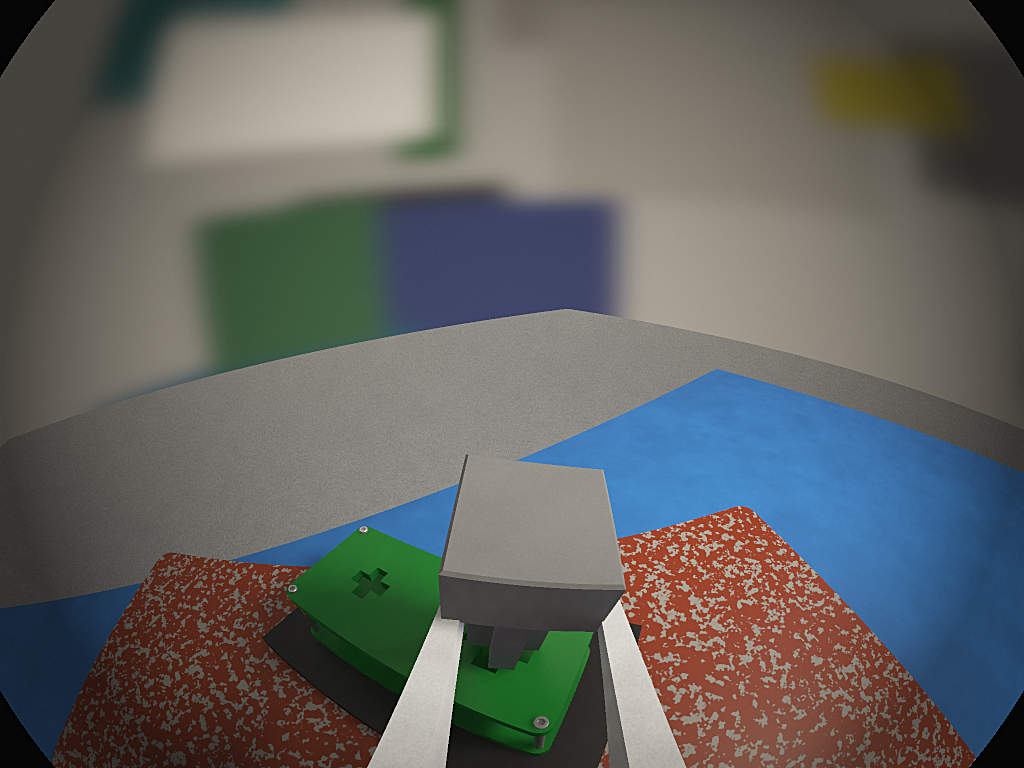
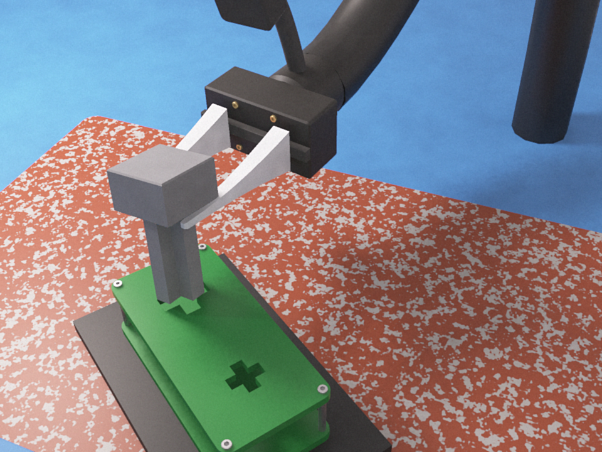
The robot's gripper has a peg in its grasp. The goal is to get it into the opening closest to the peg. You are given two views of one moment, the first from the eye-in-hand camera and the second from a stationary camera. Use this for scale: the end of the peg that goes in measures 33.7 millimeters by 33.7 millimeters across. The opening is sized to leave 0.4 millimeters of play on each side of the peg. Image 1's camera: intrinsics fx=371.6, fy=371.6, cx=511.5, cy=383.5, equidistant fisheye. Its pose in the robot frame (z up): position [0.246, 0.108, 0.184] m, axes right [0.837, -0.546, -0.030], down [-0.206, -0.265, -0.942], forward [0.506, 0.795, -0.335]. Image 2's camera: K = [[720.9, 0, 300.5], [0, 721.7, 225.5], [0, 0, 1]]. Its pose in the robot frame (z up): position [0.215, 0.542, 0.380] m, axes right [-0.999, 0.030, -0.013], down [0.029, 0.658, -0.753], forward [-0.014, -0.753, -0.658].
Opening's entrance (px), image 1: x=499, y=641
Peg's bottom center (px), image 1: x=503, y=638
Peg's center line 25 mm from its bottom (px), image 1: x=508, y=617
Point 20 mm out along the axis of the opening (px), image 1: x=497, y=620
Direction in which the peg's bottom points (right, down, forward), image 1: [-0.12, 0.87, 0.48]
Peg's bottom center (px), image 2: x=180, y=290
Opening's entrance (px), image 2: x=183, y=295
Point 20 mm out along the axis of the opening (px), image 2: x=180, y=274
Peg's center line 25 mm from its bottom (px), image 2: x=175, y=259
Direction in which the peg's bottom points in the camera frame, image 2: [0.05, 0.88, 0.48]
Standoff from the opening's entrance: 3.4 mm
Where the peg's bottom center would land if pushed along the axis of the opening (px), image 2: x=181, y=294
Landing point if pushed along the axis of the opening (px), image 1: x=503, y=641

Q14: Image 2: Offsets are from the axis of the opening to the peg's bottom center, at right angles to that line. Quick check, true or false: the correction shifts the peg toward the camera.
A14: True

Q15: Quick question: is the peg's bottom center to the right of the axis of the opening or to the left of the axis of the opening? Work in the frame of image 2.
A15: Left

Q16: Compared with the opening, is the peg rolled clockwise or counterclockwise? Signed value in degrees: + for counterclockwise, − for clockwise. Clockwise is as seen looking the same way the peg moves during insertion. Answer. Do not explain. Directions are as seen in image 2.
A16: +22

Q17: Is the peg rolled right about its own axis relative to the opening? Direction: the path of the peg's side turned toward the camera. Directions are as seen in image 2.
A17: Yes

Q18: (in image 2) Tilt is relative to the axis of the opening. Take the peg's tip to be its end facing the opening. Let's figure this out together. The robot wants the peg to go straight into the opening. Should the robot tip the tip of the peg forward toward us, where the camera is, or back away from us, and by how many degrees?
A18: Back away from us, 13 degrees.

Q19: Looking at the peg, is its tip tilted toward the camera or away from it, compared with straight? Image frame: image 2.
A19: toward

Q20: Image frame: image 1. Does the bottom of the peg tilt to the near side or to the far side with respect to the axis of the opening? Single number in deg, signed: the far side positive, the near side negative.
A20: +10

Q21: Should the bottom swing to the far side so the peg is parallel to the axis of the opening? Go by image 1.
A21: No

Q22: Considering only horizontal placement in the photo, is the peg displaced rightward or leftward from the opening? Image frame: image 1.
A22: It's displaced rightward.

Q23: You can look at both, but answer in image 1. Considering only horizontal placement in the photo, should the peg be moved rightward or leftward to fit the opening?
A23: It should be moved leftward.
